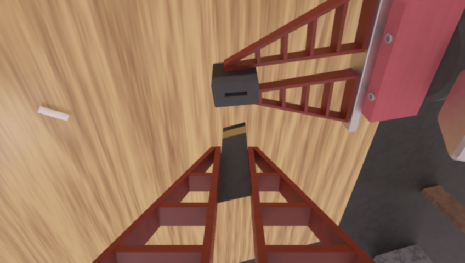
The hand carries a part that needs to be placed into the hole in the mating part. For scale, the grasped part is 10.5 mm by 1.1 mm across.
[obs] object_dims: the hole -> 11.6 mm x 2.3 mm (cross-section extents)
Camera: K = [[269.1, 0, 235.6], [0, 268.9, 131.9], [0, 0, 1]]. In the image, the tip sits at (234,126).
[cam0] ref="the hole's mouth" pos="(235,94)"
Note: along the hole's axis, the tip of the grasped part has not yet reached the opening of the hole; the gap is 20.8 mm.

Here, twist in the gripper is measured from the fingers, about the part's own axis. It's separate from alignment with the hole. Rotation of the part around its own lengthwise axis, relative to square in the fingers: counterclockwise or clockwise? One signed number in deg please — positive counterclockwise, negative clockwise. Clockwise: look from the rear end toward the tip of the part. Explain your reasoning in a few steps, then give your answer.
Across its tip, its midline runs from (223,128) to (245,123)
Square in the fingers, that would run from (222,126) to (245,126)
So it's rolled about 17° counterclockwise
=> +17

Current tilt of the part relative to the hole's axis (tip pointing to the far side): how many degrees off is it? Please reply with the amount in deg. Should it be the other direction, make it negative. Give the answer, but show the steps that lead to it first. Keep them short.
Tip at (234,126)
30 mm back along its center line: (234,162)
If it were straight, that would be at (236,177)
The difference has a component of 12.9 px to the near side
At about 1.82 px/mm, that's 12.9 / 1.82 = 7.1 mm
Its rear end leans asin(7.1 / 30) = 14° that way, so its tip points to the far side
=> +14

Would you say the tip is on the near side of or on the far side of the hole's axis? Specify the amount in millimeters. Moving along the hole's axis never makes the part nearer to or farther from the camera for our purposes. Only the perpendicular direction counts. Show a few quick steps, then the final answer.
Tip at (234,126), hole at (235,94)
Gap along the axis ≈ 20.8 mm
Pushed straight in, it lands at (233,100)
Its miss has a component of 5.9 px to the far side
Scale that way ≈ 1.65 px/mm
Offset = 5.9 / 1.65 = 3.6 mm
=> far side, 3.6 mm

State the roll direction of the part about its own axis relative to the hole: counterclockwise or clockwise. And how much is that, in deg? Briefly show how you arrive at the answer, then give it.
Across its tip, its midline runs from (223,128) to (245,123)
Matched to the hole, that would run from (222,126) to (245,125)
So it's rolled about 11° counterclockwise
=> counterclockwise, 11°

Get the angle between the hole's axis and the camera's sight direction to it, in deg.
33°
